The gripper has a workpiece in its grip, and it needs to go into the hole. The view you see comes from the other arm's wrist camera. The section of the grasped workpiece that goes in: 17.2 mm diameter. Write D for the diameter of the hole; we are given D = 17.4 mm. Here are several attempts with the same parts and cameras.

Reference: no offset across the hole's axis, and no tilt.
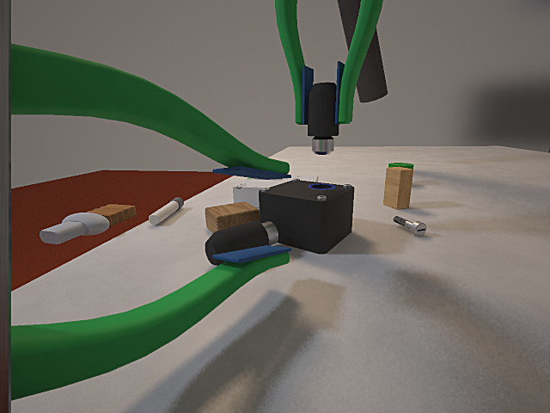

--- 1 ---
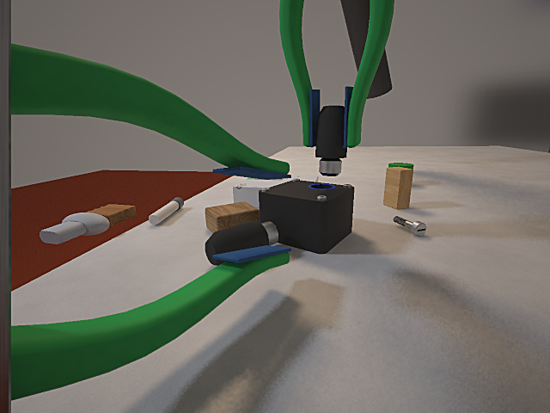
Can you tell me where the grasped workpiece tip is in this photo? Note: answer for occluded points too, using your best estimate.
(329, 175)
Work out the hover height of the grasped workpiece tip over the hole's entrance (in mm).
10.2 mm

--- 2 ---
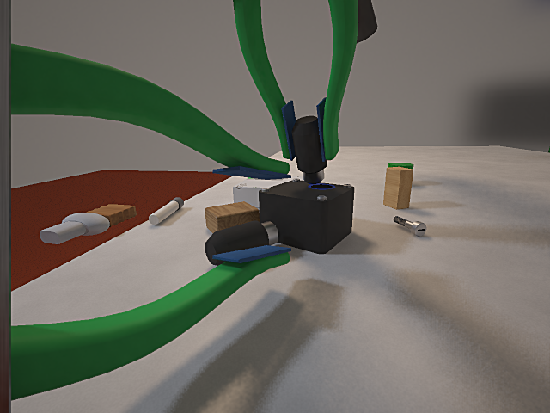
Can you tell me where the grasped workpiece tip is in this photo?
(314, 180)
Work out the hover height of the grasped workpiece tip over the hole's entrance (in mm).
4.5 mm

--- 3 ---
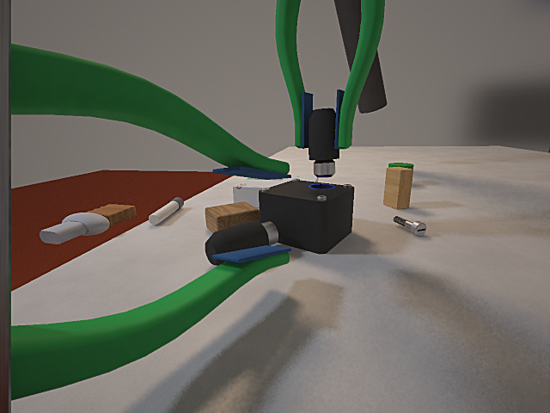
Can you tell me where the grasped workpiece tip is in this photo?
(324, 176)
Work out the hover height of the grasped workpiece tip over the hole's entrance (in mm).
8.6 mm
